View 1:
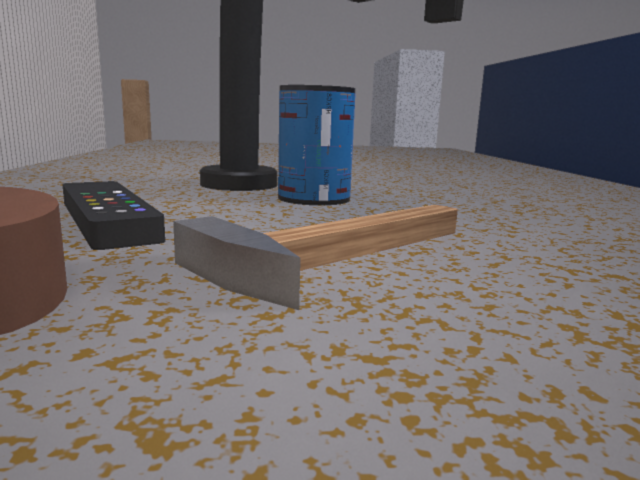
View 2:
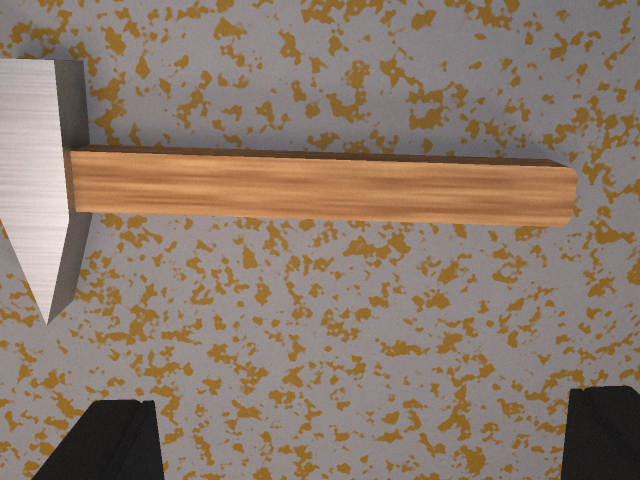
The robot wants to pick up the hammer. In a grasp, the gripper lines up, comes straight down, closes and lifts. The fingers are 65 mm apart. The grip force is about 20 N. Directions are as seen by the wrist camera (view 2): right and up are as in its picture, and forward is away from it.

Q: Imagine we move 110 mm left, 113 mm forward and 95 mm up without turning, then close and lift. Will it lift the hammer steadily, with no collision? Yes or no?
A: Yes

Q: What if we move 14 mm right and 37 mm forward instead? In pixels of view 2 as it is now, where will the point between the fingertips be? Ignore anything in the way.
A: (413, 390)

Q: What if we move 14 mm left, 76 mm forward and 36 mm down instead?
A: (295, 477)

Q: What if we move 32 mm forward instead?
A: (351, 396)
